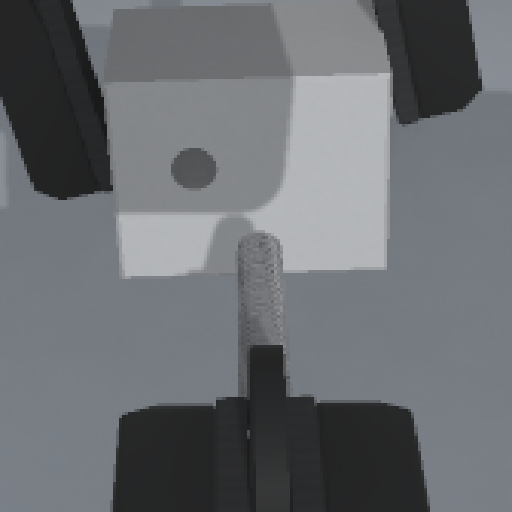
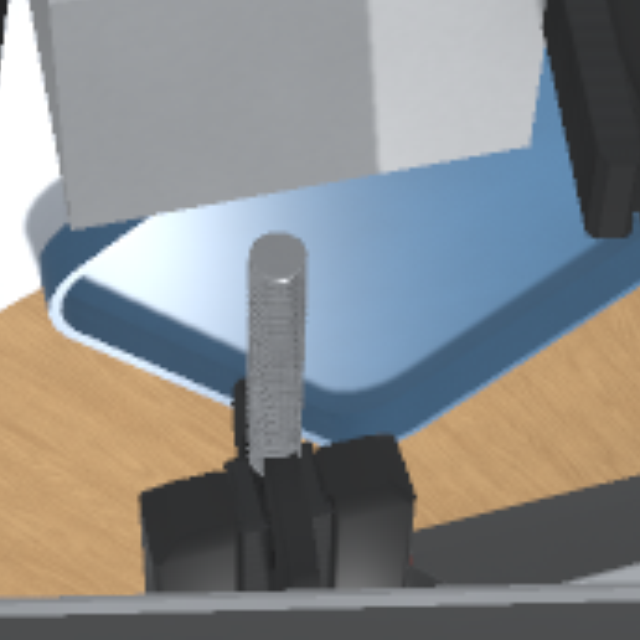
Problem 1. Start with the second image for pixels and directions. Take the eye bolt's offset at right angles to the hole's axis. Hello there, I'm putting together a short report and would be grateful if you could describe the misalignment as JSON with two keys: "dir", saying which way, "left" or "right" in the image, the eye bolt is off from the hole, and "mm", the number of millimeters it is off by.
{"dir": "right", "mm": 6}
